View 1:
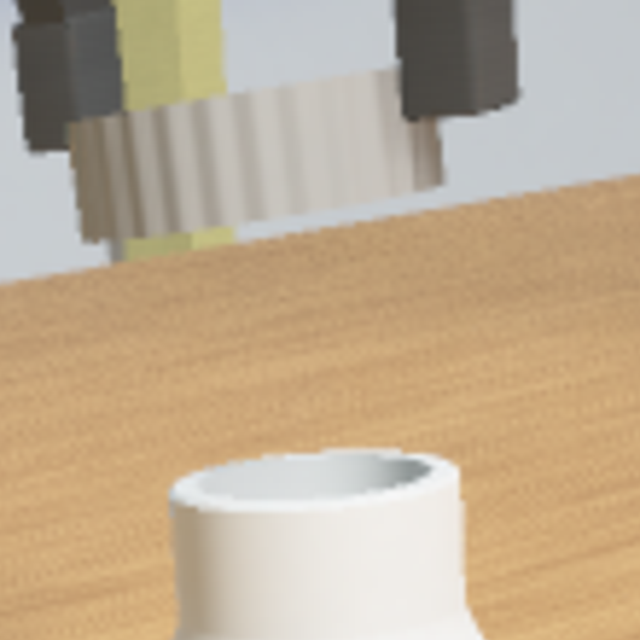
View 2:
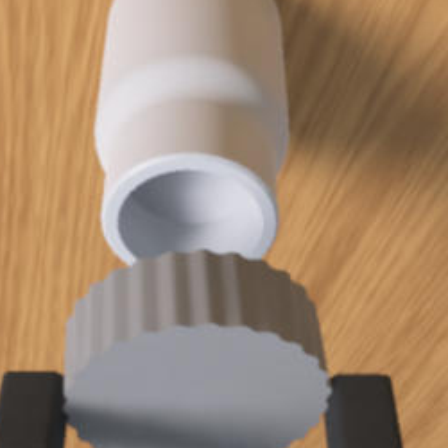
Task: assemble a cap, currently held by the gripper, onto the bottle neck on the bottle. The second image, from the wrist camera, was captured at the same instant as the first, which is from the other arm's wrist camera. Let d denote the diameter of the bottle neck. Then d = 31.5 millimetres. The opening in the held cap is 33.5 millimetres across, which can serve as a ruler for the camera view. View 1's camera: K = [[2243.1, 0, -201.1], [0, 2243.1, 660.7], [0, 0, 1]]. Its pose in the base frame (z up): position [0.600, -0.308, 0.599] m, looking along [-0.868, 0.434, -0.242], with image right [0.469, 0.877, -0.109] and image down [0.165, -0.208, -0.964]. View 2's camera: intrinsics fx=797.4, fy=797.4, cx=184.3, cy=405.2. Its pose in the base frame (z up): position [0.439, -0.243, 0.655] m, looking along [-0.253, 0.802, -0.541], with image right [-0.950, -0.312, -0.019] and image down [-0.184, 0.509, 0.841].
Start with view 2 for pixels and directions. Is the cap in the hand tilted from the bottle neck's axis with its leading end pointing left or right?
left

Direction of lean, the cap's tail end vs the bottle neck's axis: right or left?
right

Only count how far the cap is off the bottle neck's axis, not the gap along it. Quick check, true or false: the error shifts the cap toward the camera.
True
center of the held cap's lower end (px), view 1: x=260, y=213
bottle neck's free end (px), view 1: x=312, y=476
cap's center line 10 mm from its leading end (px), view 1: x=249, y=117
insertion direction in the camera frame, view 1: [0.11, 0.96, 0.24]
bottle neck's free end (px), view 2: x=190, y=227
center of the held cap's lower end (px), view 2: x=192, y=338
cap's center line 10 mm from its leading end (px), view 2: x=196, y=393
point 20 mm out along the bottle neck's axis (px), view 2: x=188, y=315
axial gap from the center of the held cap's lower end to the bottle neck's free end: 29.4 mm
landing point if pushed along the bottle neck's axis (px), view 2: x=194, y=201
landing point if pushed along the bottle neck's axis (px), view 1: x=276, y=486

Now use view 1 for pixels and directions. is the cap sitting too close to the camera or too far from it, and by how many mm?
too close to the camera, 4.6 mm

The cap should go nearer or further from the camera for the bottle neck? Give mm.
Further, 4.6 mm.
